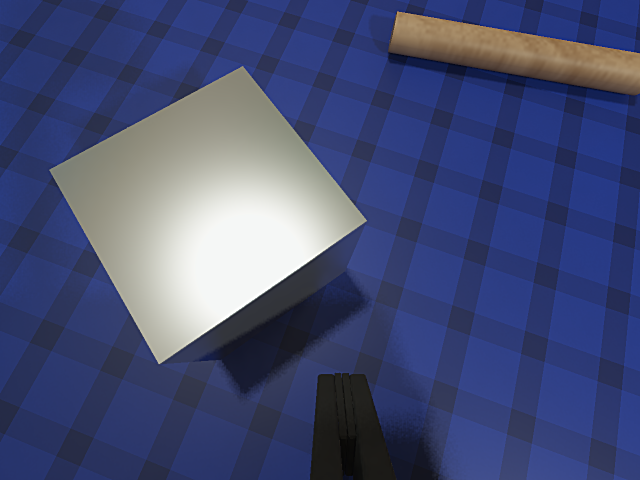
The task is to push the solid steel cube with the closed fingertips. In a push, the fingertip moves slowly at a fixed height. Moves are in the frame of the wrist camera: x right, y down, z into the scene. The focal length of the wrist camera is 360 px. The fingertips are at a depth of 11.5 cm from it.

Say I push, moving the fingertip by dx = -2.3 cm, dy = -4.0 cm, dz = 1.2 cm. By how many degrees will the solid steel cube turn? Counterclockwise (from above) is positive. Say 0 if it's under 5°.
8

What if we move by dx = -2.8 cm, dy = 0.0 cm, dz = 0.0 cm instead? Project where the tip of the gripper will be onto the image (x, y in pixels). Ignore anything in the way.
[254, 390]

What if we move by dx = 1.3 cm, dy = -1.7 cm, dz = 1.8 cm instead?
[372, 324]

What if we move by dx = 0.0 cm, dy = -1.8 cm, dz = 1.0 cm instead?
[338, 328]
